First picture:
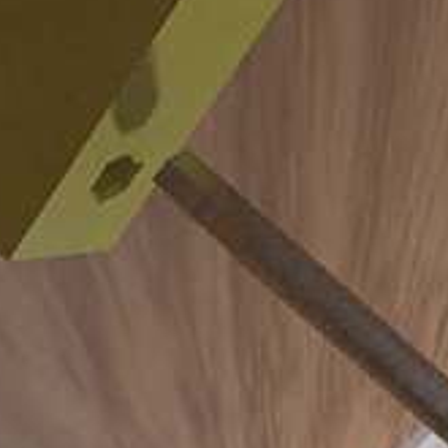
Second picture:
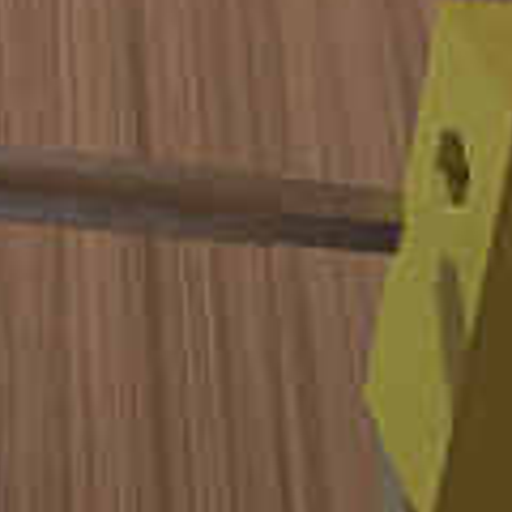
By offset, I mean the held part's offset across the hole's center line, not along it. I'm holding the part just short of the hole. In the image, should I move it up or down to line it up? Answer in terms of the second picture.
up
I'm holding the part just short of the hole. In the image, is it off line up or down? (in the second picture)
down
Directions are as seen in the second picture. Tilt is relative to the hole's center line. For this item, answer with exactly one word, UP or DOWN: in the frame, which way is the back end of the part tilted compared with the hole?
UP
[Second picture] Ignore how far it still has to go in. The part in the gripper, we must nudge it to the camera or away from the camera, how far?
To the camera, 2.7 mm.
